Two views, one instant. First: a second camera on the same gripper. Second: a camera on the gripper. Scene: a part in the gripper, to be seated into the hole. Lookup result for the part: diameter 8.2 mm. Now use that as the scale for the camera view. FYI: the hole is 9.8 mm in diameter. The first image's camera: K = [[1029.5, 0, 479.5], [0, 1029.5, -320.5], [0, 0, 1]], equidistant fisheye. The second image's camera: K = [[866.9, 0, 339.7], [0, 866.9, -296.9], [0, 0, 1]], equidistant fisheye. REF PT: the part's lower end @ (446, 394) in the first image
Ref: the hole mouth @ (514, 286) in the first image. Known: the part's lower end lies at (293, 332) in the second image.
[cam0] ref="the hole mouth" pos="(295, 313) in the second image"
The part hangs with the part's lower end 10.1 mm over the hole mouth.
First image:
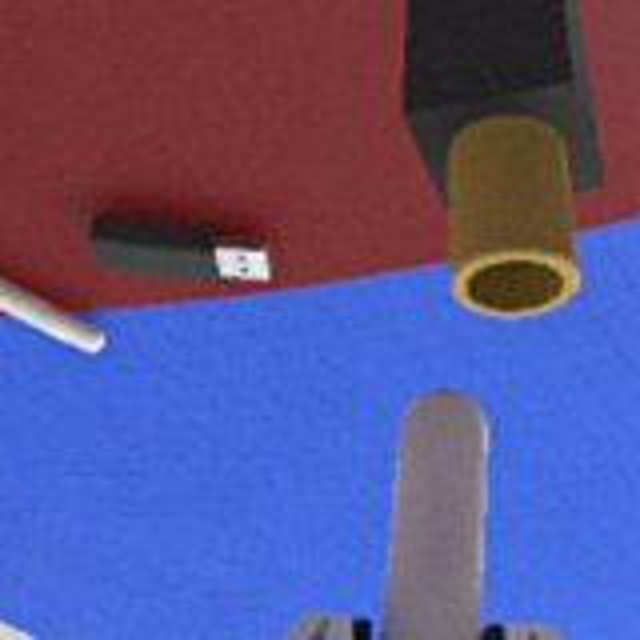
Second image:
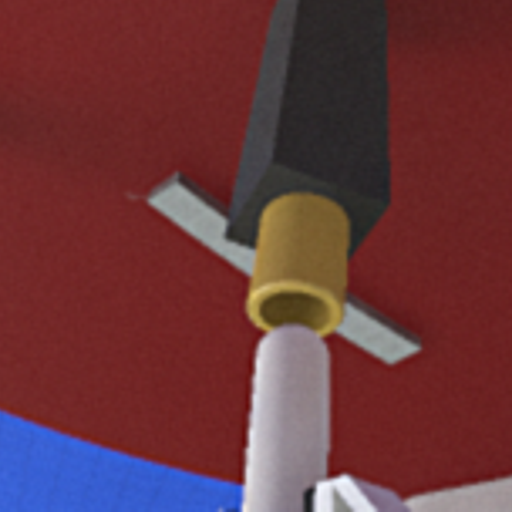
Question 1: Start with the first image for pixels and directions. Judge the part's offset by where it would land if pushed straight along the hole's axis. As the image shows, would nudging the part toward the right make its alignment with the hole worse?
No

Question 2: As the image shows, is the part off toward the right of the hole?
No

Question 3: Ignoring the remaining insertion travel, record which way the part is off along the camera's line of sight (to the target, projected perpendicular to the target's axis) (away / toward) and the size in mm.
Away, 4.6 mm

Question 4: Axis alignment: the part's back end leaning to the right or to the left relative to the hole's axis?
left

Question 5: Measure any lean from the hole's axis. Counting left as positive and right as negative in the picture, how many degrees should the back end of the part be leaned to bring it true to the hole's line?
-3.0°
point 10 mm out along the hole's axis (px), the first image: (519, 370)
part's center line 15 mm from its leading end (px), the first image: (437, 529)
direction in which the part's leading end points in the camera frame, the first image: [0.03, -0.38, 0.92]
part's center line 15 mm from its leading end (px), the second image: (289, 429)
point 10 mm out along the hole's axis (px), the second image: (289, 369)
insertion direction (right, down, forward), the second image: [0.04, -0.18, 0.98]
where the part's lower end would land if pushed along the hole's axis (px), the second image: (300, 275)
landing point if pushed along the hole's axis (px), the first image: (446, 311)

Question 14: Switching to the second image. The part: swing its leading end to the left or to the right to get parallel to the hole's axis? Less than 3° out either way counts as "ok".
ok

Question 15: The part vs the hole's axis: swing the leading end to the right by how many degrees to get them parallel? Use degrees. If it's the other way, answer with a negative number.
2.1
